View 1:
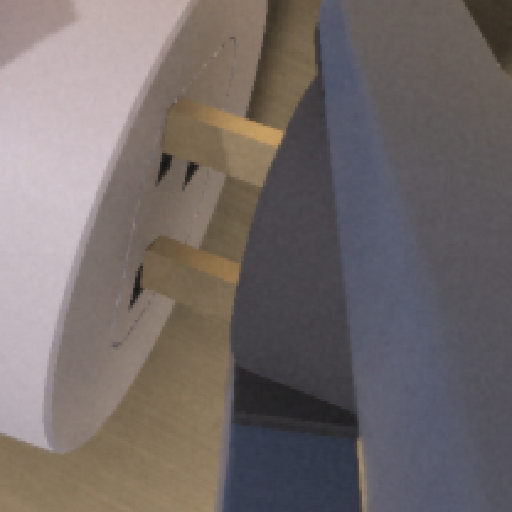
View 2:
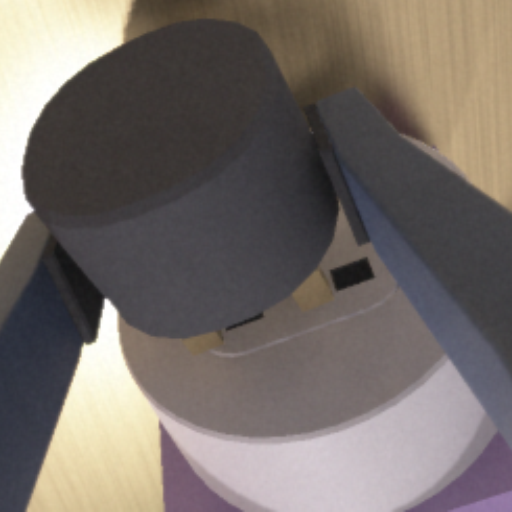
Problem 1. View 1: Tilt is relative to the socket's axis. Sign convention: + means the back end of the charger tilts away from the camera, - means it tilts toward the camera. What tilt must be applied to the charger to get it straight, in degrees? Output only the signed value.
+6.3
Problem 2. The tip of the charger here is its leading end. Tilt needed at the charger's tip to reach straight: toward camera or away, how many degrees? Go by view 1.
Toward, 6.3°
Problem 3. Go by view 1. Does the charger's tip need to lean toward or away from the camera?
It needs to lean toward the camera.
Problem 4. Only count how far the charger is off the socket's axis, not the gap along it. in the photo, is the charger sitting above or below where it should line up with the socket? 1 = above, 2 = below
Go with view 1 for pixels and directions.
1
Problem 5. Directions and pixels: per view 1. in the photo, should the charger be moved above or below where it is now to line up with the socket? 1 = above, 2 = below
2
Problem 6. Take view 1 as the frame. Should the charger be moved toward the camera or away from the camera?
away from the camera
